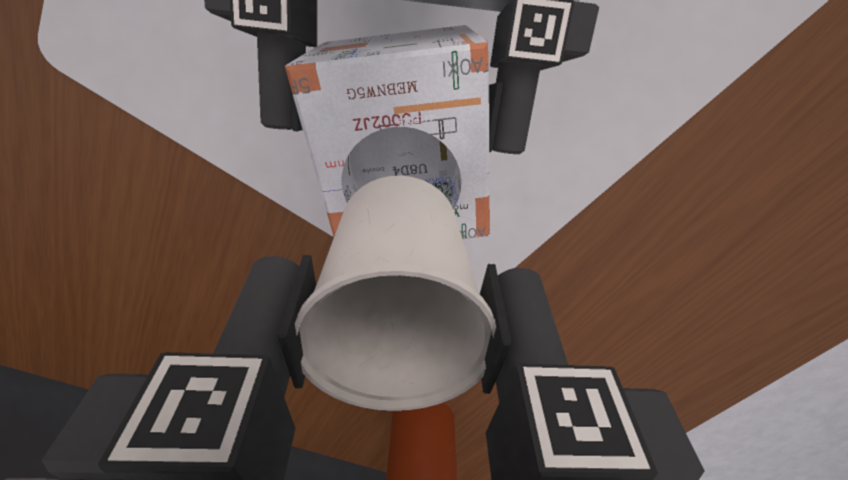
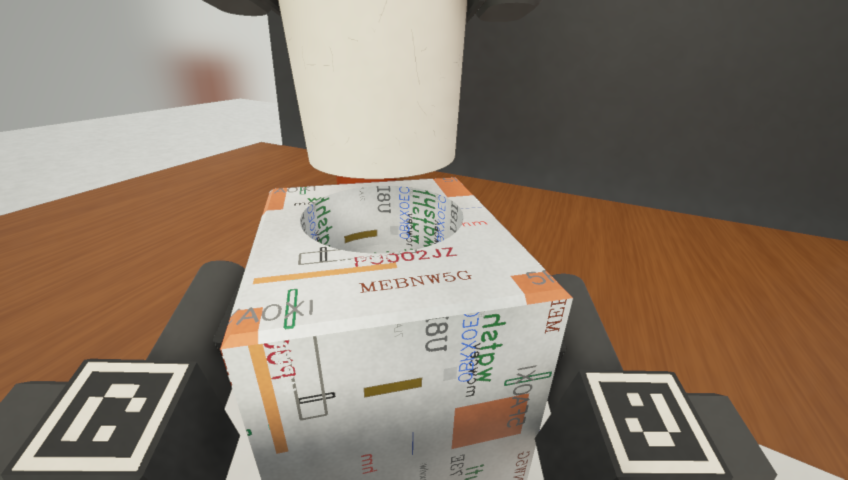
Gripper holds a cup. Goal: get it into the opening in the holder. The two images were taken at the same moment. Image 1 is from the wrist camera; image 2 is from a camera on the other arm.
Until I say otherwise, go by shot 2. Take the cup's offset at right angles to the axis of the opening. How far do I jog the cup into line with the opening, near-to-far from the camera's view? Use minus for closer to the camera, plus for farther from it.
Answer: -9 mm
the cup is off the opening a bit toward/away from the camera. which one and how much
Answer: away, 9 mm
